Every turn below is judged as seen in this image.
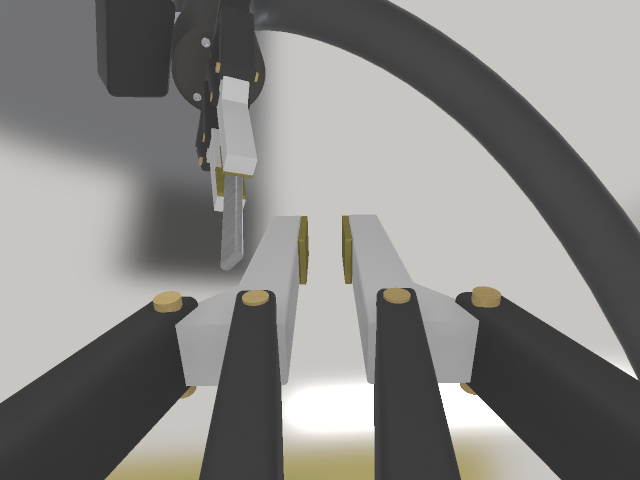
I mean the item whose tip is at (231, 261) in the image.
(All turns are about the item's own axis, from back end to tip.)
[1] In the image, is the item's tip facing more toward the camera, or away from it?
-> Toward

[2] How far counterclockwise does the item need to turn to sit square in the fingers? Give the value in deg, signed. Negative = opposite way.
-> 27
